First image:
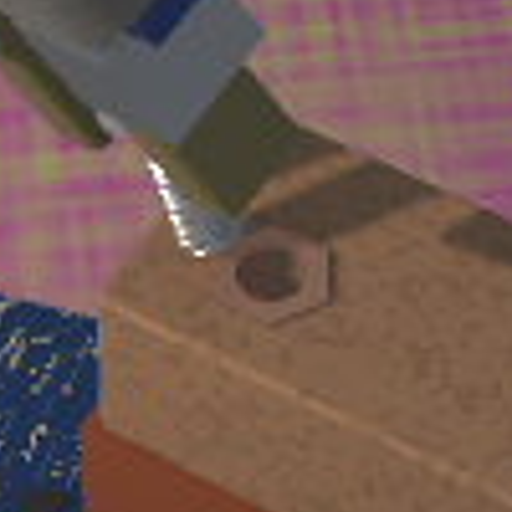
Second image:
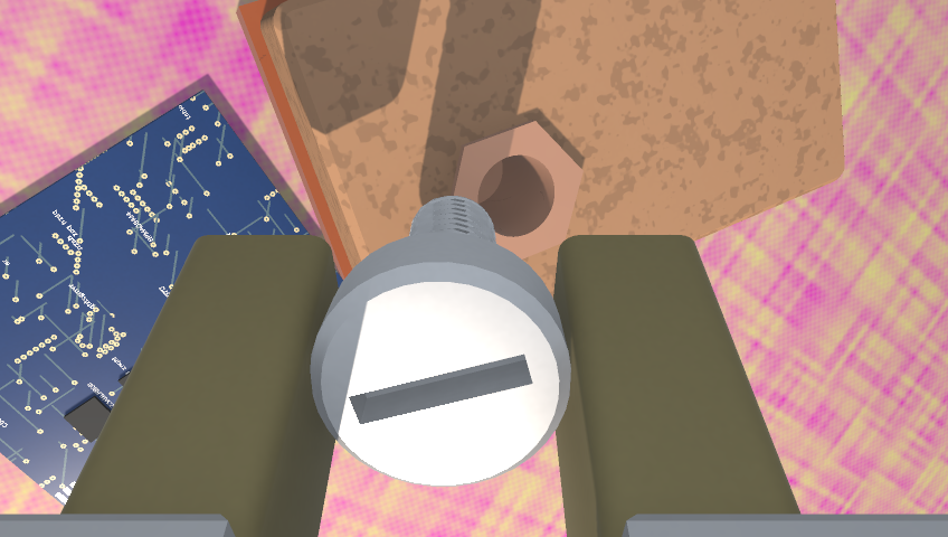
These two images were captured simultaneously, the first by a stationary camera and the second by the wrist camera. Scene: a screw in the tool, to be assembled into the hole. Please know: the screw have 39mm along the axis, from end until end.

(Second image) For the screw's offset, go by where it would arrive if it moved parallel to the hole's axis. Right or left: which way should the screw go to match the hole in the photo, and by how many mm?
Right, 11.1 mm

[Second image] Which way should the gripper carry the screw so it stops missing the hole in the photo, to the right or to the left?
It should carry it to the right.

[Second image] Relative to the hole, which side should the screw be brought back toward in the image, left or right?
Right

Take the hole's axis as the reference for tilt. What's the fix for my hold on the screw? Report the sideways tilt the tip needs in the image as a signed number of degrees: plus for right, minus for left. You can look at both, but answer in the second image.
-19°

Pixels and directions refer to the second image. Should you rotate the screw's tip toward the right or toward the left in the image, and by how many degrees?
Toward the left, 19°

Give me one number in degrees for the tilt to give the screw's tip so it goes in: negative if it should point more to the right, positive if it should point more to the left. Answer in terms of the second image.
+19°

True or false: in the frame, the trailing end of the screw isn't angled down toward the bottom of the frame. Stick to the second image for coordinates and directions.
False

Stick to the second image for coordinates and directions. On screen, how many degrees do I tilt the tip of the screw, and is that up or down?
4°, down

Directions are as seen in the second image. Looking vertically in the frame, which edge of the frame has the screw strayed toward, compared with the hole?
The bottom edge

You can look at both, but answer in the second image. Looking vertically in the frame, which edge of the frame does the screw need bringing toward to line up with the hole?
The top edge
